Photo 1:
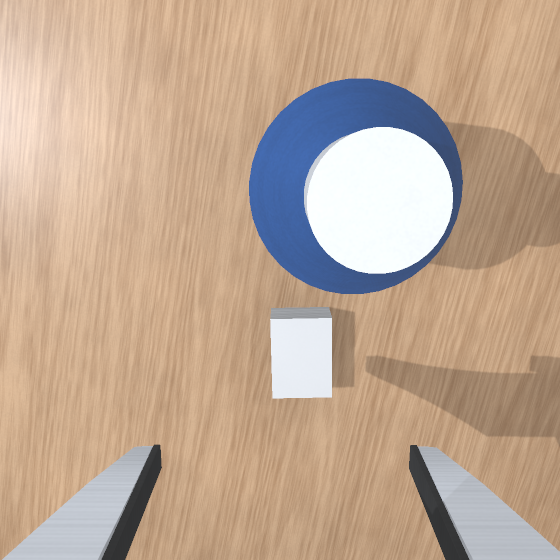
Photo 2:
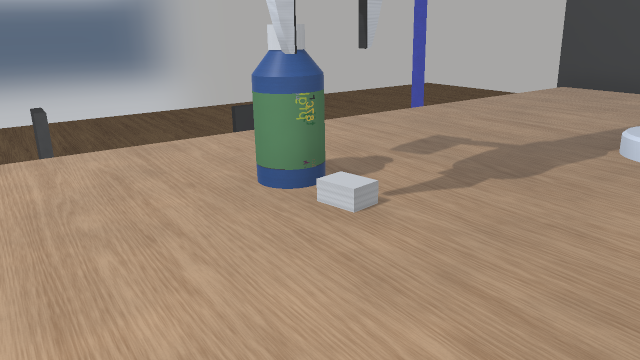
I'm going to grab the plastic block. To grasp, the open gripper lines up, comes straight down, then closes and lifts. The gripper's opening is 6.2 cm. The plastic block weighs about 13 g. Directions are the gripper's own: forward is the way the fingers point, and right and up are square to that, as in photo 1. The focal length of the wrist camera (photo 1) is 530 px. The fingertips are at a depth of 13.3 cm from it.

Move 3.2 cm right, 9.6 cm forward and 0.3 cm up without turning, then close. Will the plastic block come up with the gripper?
No
